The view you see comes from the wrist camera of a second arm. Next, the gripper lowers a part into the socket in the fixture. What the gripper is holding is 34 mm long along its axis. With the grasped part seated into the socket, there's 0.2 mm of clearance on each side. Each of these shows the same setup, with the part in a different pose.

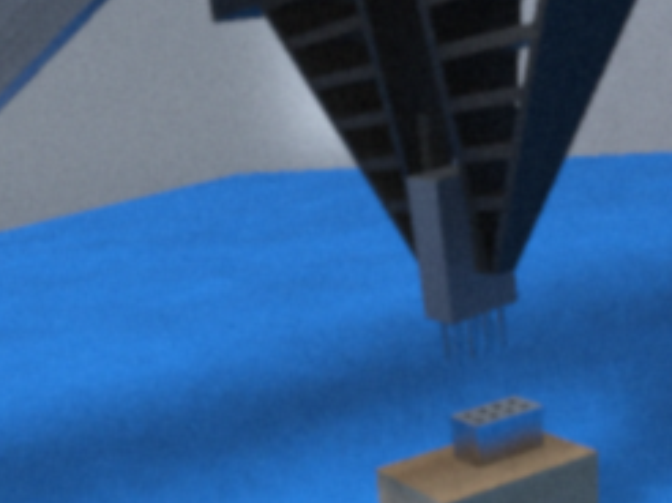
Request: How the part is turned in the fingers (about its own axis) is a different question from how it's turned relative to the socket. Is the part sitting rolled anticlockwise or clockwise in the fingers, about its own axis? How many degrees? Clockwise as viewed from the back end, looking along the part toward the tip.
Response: 0°

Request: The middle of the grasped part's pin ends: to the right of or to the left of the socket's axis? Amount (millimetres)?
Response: 3 mm left

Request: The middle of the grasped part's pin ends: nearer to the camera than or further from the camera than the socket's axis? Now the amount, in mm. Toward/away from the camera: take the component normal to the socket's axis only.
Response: 2 mm further

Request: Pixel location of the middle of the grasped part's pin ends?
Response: [476, 353]

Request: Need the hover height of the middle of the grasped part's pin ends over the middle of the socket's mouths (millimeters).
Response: 11

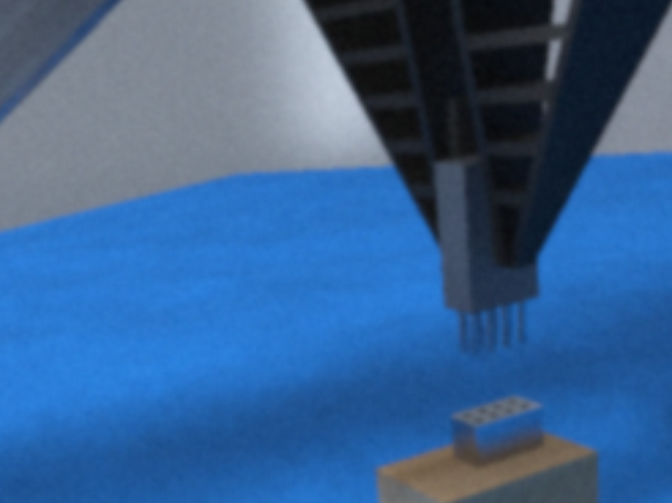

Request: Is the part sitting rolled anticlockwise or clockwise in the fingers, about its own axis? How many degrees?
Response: 0°

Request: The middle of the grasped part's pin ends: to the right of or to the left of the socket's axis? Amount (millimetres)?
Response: 0 mm

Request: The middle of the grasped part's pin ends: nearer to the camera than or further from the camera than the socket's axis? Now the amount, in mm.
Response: 0 mm

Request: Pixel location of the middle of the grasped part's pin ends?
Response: [493, 347]

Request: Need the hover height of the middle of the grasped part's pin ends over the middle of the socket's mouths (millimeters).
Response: 12

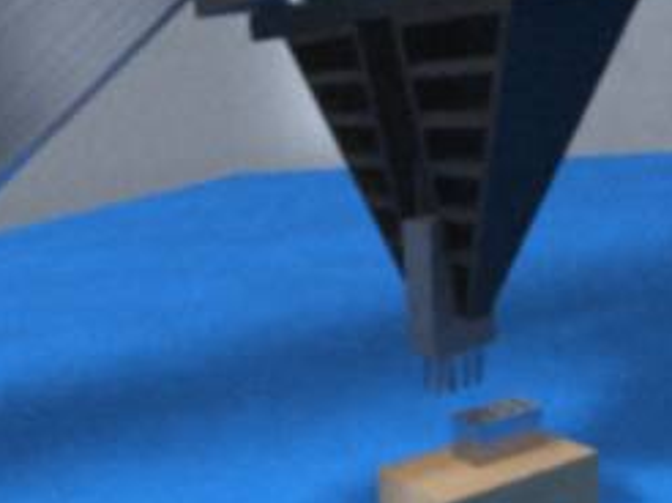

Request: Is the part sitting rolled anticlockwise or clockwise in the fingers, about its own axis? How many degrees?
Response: 9° anticlockwise

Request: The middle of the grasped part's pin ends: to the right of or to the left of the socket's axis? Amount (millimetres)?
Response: 8 mm left

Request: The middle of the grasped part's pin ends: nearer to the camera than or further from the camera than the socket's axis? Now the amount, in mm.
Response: 12 mm further

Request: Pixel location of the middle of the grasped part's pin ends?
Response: [453, 387]

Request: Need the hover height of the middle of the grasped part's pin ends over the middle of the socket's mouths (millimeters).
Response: 1

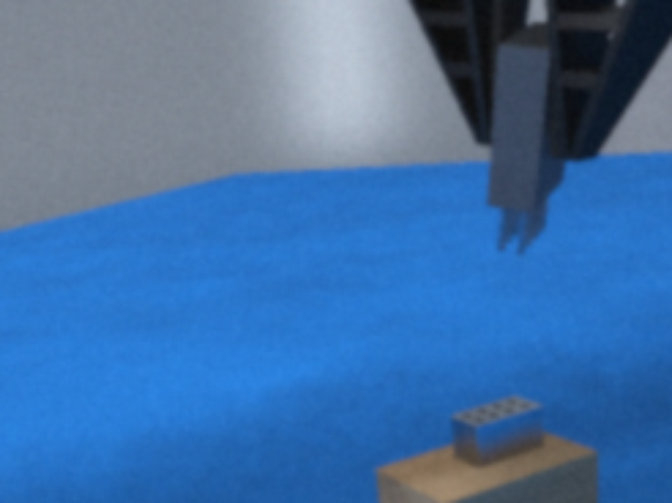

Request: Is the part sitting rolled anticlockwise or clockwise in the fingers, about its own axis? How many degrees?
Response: 31° anticlockwise

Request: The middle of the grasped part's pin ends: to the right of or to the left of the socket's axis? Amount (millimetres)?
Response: 6 mm right

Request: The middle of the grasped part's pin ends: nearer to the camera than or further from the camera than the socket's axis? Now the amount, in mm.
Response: 1 mm nearer

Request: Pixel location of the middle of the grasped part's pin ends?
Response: [521, 240]

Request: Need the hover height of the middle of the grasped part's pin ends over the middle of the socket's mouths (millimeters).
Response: 31

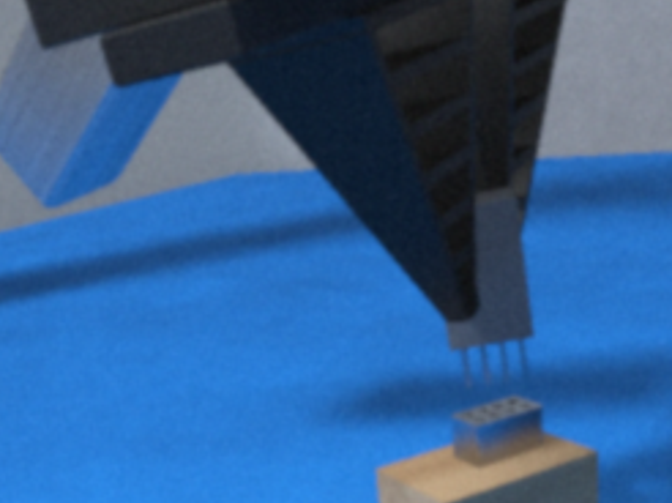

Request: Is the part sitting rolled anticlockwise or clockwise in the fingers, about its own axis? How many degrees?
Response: 24° anticlockwise

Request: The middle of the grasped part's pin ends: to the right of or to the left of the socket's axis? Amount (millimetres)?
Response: 0 mm

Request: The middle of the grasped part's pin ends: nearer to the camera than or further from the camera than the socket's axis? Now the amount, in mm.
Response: 2 mm further

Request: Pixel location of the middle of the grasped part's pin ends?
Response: [497, 378]

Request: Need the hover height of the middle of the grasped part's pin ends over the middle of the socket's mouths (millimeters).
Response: 6

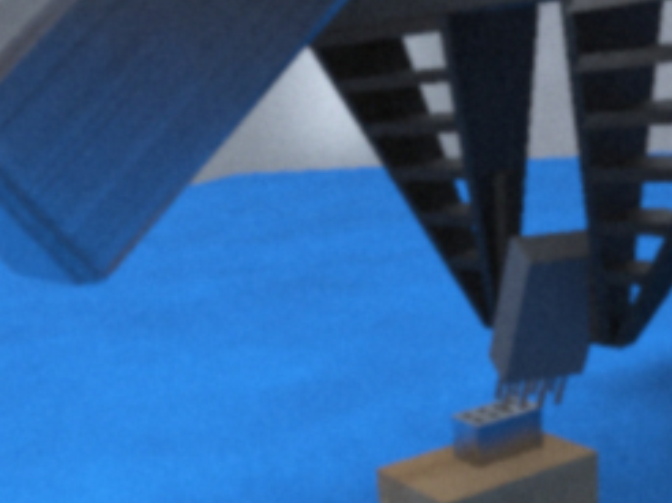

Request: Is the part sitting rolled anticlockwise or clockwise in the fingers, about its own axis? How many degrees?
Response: 30° clockwise

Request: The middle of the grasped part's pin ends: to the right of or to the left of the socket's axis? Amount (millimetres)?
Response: 6 mm right

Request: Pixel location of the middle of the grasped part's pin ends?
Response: [526, 400]

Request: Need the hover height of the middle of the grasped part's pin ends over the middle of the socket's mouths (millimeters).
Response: 1

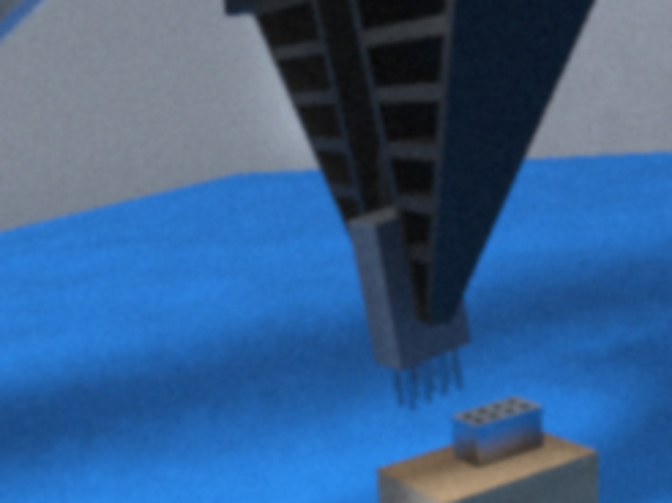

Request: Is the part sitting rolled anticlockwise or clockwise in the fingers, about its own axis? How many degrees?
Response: 11° anticlockwise

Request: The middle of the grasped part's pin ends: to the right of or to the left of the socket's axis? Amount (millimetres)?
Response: 12 mm left

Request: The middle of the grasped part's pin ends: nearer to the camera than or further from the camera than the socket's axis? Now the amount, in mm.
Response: 9 mm nearer

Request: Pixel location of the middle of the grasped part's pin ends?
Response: [430, 396]

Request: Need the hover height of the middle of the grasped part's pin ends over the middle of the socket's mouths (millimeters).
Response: 7

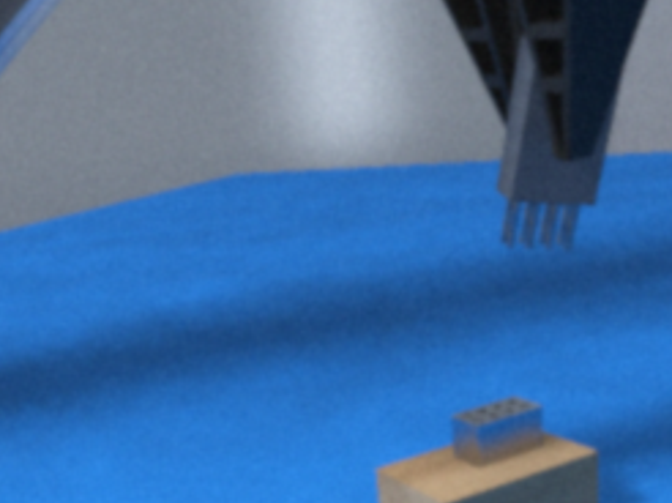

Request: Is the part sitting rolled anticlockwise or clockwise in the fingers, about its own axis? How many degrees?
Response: 3° clockwise

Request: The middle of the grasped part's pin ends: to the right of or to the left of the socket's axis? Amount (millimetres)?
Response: 8 mm right

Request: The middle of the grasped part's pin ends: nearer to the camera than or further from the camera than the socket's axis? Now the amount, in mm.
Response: 2 mm further

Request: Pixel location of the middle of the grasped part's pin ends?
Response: [535, 245]

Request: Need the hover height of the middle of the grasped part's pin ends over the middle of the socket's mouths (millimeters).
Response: 30
